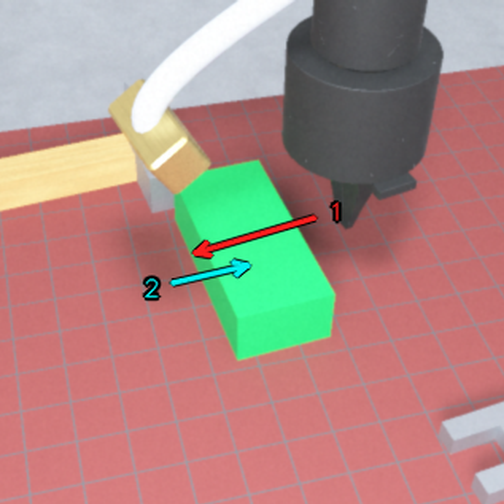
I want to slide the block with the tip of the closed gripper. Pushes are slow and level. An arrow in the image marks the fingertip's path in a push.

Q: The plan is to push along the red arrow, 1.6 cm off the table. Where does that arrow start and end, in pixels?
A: From (314, 218) to (196, 252)

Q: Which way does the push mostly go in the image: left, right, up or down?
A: left

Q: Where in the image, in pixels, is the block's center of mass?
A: (248, 253)

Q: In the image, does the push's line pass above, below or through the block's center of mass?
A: Above it

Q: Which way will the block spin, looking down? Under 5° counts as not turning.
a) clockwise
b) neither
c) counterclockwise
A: c
